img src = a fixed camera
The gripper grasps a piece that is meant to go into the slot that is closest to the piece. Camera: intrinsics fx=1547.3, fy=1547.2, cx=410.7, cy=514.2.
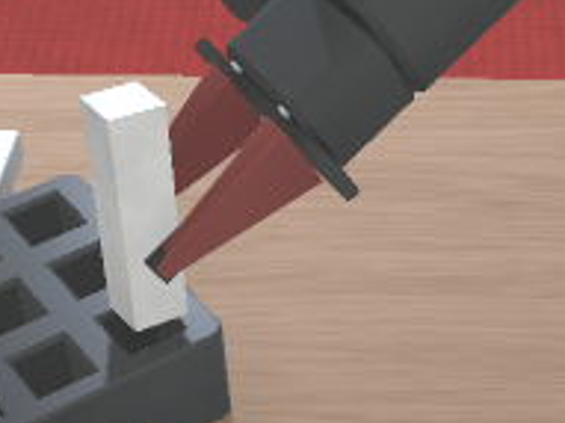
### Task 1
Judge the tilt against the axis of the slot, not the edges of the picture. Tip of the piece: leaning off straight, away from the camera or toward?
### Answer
Toward

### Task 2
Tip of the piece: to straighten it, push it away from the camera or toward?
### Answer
Away

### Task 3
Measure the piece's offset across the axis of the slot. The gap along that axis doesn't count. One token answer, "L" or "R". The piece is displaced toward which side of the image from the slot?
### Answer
R
